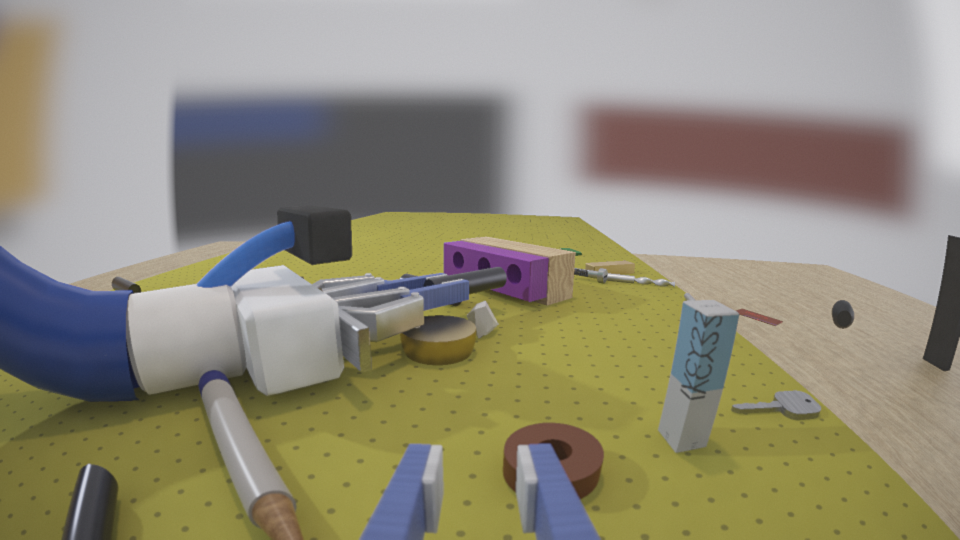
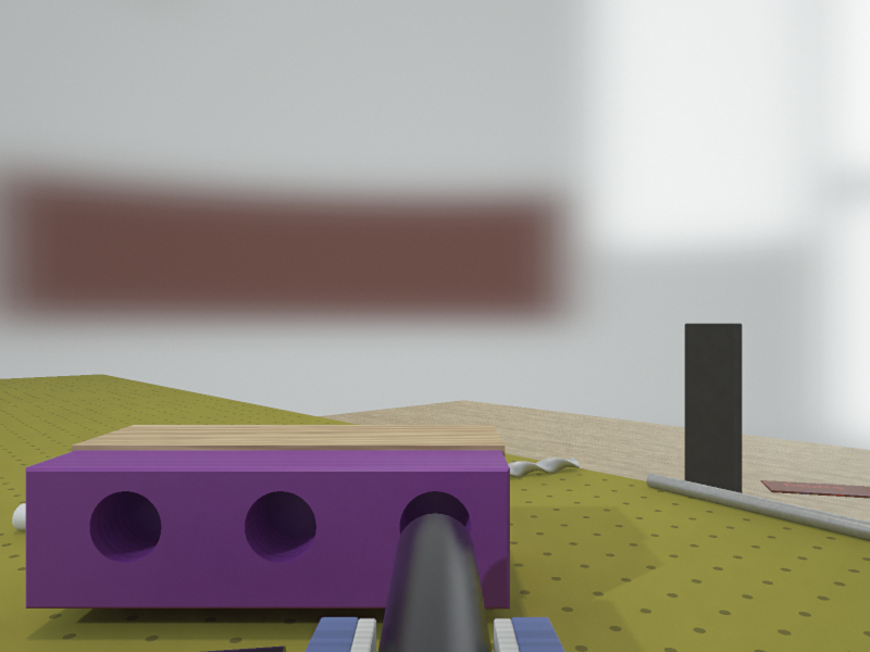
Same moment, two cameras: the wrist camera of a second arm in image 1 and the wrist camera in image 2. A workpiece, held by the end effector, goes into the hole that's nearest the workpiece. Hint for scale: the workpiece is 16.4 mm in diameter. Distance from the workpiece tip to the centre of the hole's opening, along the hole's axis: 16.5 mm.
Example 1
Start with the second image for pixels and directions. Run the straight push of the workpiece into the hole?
Yes. It's lined up and straight, so push it straight in.
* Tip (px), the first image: (499, 277)
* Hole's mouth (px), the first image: (513, 274)
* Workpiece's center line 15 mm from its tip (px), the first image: (484, 280)
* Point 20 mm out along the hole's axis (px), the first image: (496, 277)
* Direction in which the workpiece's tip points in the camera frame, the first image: [0.75, -0.13, 0.65]
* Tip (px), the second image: (435, 552)
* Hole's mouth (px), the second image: (435, 527)
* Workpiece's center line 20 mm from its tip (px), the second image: (435, 593)
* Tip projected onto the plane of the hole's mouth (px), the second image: (435, 527)
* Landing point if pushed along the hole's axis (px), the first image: (513, 274)
